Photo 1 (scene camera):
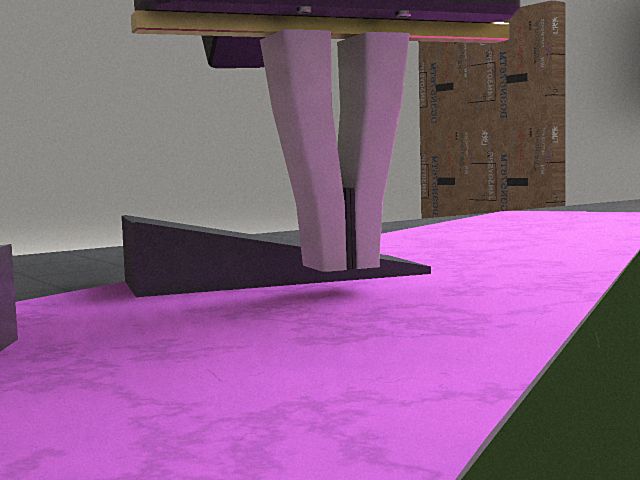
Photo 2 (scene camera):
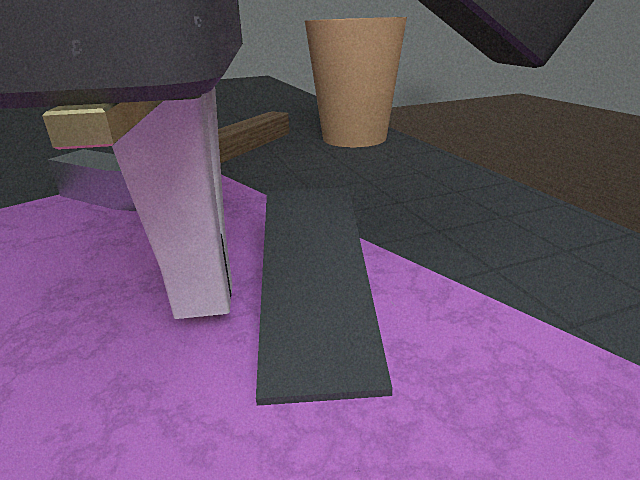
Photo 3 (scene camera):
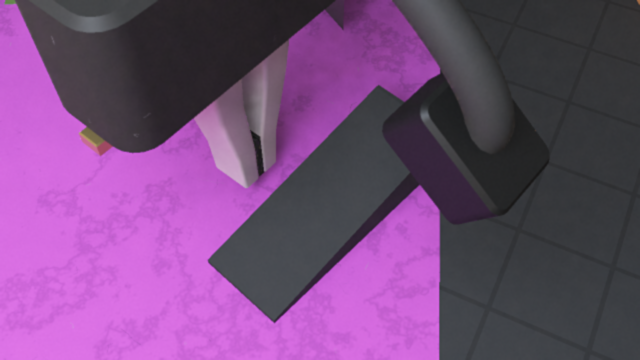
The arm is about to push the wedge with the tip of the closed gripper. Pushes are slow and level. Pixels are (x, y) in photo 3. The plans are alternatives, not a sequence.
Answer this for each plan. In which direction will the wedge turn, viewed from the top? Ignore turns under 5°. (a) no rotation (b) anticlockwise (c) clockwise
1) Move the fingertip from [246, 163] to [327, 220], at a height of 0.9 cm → b
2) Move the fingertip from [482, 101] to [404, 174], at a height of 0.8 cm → c
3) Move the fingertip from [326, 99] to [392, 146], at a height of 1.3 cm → c
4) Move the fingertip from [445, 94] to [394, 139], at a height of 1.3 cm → a
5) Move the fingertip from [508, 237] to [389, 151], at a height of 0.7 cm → b
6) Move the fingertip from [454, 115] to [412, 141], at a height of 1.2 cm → a
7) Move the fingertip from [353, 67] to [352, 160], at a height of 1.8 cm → c
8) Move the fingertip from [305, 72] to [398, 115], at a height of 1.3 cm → c
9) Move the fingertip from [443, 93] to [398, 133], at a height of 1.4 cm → a
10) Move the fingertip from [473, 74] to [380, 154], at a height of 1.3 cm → a
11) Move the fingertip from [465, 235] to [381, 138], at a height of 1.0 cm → b
